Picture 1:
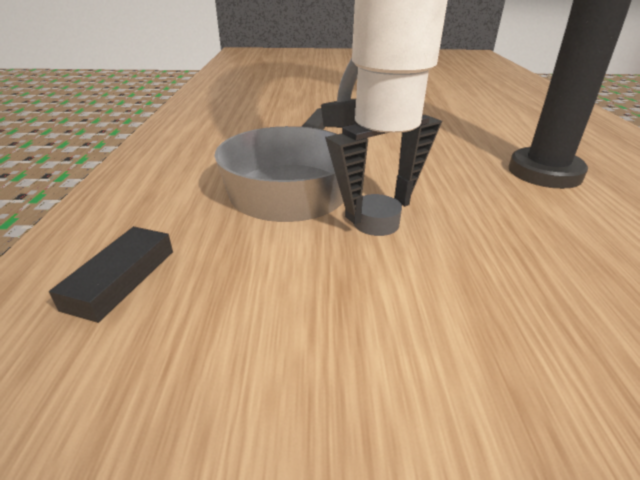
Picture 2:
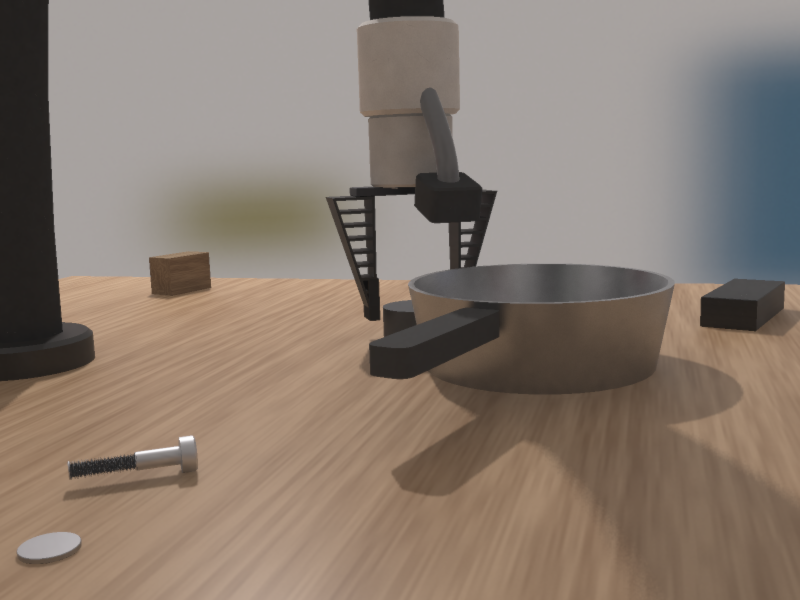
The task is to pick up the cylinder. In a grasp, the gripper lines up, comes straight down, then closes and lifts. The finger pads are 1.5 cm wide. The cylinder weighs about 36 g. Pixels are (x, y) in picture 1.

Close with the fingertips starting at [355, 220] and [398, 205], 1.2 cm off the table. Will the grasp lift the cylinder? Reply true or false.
true
